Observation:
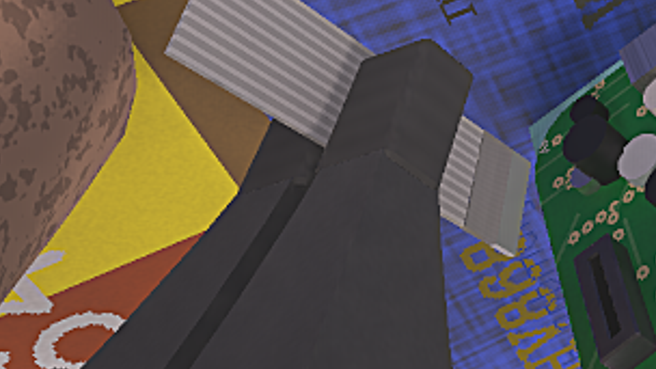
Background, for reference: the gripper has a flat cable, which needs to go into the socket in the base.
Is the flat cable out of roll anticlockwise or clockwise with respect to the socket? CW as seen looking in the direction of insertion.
clockwise
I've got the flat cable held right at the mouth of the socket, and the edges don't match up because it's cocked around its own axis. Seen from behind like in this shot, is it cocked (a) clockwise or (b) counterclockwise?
a
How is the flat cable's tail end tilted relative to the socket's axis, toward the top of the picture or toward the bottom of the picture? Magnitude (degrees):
down, 3°
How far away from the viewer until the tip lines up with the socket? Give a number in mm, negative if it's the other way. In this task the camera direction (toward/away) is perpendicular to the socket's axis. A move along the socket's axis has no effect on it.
-5
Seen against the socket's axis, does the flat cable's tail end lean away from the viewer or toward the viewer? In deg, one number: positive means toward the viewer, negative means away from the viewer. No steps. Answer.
6
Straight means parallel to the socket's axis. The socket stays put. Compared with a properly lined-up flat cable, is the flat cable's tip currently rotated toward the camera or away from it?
The tip is rotated 6° away from the camera.
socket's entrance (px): x=603, y=293
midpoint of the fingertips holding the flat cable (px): x=380, y=80
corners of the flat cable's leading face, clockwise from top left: x=525, y=164, x=531, y=162, x=515, y=255, x=509, y=257
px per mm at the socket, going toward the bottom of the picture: 8.3
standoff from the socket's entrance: 16 mm
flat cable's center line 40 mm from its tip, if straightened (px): x=285, y=31
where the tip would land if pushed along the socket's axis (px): x=593, y=263
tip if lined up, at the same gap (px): x=528, y=239
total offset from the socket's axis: 5 mm
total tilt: 6°
